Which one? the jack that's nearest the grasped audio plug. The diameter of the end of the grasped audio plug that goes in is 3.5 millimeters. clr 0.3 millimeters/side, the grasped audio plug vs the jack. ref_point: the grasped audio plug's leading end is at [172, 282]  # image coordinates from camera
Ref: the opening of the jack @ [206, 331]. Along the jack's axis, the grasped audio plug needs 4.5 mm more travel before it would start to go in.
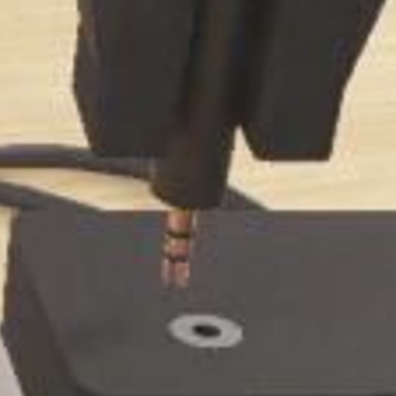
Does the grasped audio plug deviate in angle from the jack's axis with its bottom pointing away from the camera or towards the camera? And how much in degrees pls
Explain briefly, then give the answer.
If it were straight, the grasped audio plug would be seen about 65° from end-on
It's seen about 59° from end-on
Its rear end leans 65 - 59 = 6° towards the camera, so its bottom points away from the camera
Final answer: away, 6°
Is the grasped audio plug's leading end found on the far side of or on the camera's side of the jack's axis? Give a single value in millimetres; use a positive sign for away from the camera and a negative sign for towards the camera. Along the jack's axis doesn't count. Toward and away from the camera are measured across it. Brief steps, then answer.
Bottom at [172, 282], jack at [206, 331]
Gap along the axis ≈ 4.5 mm
Pushed straight in, it lands at [168, 312]
Its miss has a component of 13.6 px away from the camera
Scale that way ≈ 3.25 px/mm
Offset = 13.6 / 3.25 = 4.2 mm
Final answer: 4.2
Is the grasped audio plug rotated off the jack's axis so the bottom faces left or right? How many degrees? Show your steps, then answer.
Bottom at [172, 282]
30 mm back along its center line: [205, 80]
If it were straight, that would be at [201, 71]
The difference has a component of 5.4 px right
At about 7.89 px/mm, that's 5.4 / 7.89 = 0.7 mm
Its rear end leans asin(0.7 / 30) = 1° that way, so its bottom points left
Final answer: left, 1°
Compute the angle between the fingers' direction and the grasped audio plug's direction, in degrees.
0°
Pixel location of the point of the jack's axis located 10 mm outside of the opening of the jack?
[216, 263]
